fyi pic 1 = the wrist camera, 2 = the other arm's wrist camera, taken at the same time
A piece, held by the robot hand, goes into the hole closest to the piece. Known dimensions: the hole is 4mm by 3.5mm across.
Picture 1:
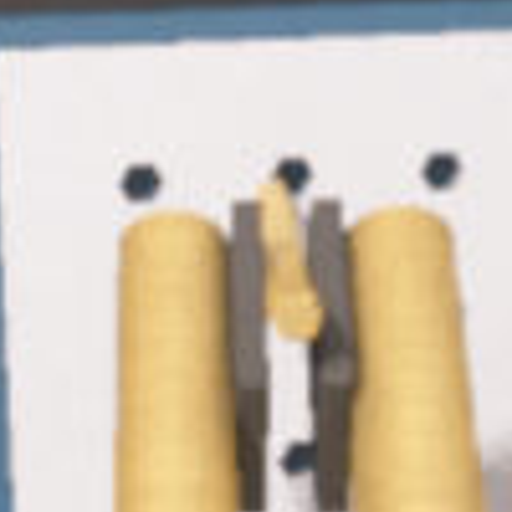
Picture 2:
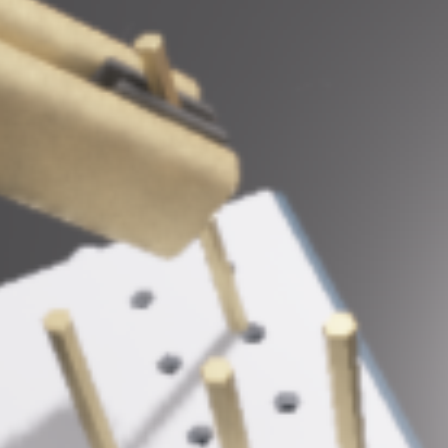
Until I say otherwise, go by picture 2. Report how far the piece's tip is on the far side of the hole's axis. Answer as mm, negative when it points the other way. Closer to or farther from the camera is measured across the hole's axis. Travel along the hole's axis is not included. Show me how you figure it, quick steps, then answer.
Tip at (238, 325), hole at (253, 333)
Gap along the axis ≈ 0.3 mm
Pushed straight in, it lands at (238, 326)
Its miss has a component of 9.1 px away from the camera
Scale that way ≈ 5.95 px/mm
Offset = 9.1 / 5.95 = 1.5 mm
Final answer: +1.5

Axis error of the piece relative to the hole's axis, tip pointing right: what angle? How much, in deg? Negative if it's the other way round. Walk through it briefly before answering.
Tip at (238, 325)
30 mm back along its center line: (184, 156)
If it were straight, that would be at (205, 161)
The difference has a component of 20.7 px left
At about 8.83 px/mm, that's 20.7 / 8.83 = 2.3 mm
Its tail end leans asin(2.3 / 30) = 4° that way, so its tip points right
Final answer: +4

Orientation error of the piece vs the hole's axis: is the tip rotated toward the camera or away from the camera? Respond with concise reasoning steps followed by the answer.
Tip at (238, 325)
30 mm back along its center line: (184, 156)
If it were straight, that would be at (205, 161)
The difference has a component of 10.5 px away from the camera
At about 5.98 px/mm, that's 10.5 / 5.98 = 1.8 mm
Its tail end leans asin(1.8 / 30) = 3° that way, so its tip points toward the camera
Final answer: Toward

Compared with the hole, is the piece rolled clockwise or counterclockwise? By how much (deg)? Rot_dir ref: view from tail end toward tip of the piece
Hard to tell from this view: somewhere between 5° clockwise and 26° counterclockwise. A closer look or another angle would help.
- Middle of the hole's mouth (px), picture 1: (293, 178)
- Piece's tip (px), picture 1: (271, 197)
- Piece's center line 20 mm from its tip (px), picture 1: (280, 240)
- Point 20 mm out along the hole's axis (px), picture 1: (325, 200)
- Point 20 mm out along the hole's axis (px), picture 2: (234, 229)
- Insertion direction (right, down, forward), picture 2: [0.05, 0.50, 0.86]
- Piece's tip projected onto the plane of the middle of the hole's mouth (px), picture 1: (270, 196)

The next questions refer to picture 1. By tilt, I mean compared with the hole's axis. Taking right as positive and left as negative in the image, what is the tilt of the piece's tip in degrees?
4°

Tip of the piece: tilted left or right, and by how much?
Right by 4°
